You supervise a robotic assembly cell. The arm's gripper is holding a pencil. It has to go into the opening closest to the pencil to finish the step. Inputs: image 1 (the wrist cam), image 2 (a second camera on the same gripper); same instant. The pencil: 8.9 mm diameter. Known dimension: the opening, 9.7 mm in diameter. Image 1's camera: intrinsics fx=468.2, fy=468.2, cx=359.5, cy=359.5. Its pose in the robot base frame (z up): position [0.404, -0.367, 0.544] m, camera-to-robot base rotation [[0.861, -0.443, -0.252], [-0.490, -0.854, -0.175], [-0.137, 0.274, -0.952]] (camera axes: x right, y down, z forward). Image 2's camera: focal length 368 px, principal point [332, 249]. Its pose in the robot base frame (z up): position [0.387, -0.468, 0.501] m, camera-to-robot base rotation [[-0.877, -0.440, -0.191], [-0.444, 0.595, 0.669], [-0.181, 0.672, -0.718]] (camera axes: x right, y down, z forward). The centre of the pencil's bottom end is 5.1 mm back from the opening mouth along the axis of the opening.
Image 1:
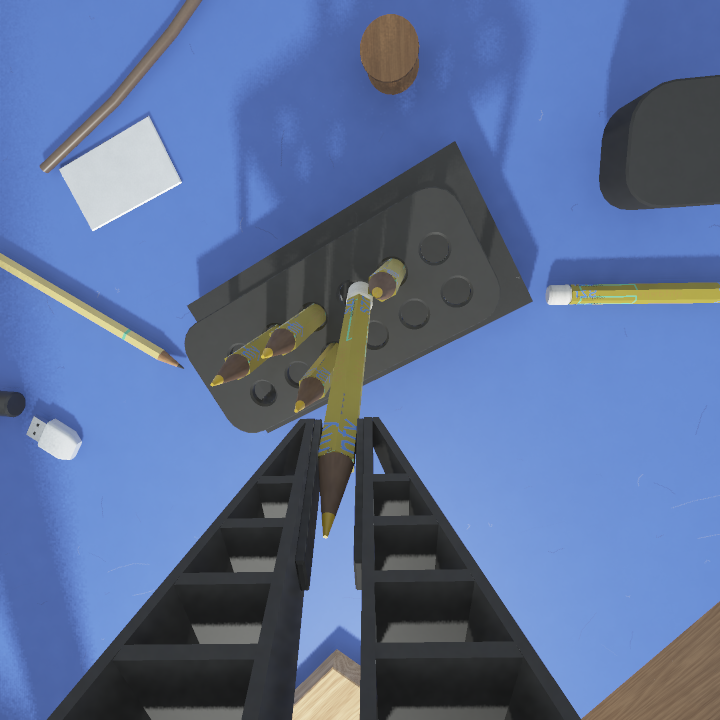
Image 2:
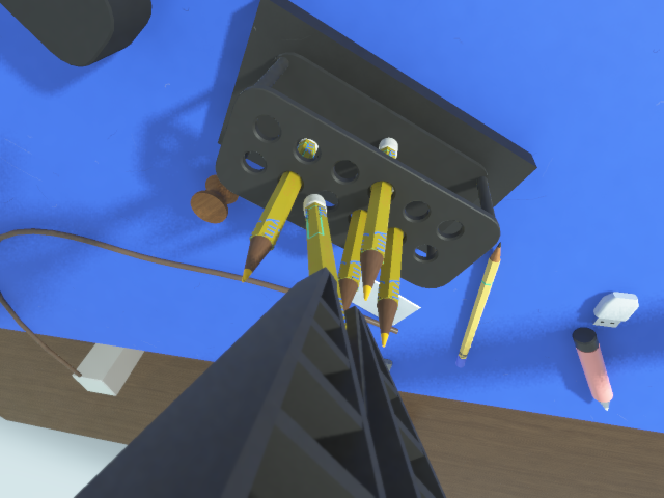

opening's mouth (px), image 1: [351, 295]
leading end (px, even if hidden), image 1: [360, 291]
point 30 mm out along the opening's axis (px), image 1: [335, 309]
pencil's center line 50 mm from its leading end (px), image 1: [347, 382]
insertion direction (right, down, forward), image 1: [0.14, -0.27, 0.95]
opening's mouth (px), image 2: [326, 201]
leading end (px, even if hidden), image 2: [314, 203]
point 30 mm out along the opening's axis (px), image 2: [310, 249]
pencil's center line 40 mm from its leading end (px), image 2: [319, 251]
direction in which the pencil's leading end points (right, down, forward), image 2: [-0.08, -0.48, 0.87]
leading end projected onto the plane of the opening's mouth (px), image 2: [316, 196]
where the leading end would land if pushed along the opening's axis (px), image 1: [362, 289]
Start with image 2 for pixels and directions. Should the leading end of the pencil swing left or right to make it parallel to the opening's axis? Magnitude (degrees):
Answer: right, 10.2 degrees
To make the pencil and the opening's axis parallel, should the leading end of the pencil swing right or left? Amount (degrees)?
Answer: right, 10.2 degrees
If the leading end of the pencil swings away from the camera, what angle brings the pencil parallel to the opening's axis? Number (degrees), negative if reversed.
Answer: -18.1
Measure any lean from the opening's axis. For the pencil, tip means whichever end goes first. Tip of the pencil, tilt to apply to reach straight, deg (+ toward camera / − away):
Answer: 18.1°
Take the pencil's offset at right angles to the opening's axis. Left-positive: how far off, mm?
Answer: 4.5 mm
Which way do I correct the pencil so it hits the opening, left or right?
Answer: right
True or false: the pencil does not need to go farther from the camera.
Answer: False
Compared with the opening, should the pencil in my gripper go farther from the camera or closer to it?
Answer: It should go farther from the camera.
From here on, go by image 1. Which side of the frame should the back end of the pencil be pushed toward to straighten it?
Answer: Left
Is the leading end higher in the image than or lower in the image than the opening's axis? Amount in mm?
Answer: higher, 2.1 mm
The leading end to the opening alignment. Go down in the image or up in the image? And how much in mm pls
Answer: down, 2.1 mm
